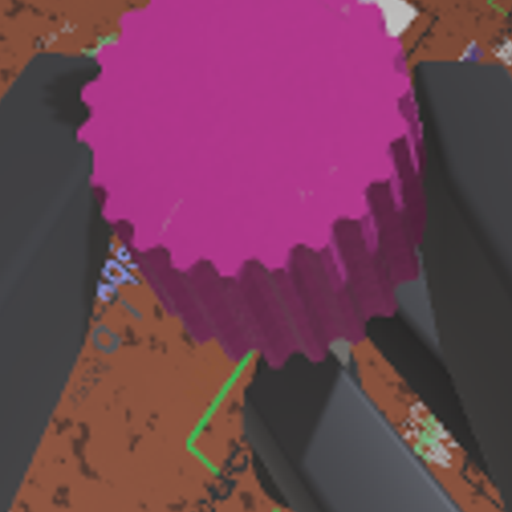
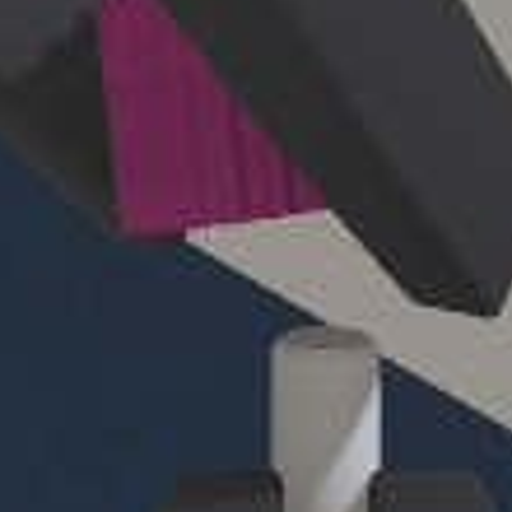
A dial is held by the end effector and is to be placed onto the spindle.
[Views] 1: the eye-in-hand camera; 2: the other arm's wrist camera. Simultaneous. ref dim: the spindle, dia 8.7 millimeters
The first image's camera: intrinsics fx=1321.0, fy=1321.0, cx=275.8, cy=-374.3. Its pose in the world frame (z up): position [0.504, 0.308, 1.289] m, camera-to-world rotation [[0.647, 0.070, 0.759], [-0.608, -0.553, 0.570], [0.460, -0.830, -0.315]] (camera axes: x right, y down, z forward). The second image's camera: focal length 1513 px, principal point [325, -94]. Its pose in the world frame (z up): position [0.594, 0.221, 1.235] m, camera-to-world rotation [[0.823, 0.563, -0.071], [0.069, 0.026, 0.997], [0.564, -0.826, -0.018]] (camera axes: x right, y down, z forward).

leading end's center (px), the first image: [284, 203]
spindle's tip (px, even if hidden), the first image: [320, 234]
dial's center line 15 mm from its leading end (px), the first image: [252, 125]
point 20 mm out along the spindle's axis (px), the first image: [329, 137]
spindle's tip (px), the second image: [325, 337]
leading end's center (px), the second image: [282, 209]
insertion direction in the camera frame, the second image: [0.00, 1.00, -0.03]
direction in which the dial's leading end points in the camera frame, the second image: [0.14, 0.98, -0.15]
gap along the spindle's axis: 10.1 mm
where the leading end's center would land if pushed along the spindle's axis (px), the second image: [282, 333]
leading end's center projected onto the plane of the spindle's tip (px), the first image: [282, 249]
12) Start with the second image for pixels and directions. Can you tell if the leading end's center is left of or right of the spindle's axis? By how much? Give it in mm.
left, 3.5 mm
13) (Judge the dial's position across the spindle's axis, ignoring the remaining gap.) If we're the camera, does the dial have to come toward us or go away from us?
toward us
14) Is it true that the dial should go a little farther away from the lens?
No
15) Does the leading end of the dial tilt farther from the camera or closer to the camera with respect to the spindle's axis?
closer
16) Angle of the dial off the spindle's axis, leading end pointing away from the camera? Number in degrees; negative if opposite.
-7
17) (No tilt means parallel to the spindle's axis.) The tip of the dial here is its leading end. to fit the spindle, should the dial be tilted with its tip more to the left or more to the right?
left
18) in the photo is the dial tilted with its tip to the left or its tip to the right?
right
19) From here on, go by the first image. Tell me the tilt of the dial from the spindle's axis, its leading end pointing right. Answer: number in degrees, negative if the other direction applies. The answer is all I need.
11
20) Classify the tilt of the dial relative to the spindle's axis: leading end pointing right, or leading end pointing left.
right
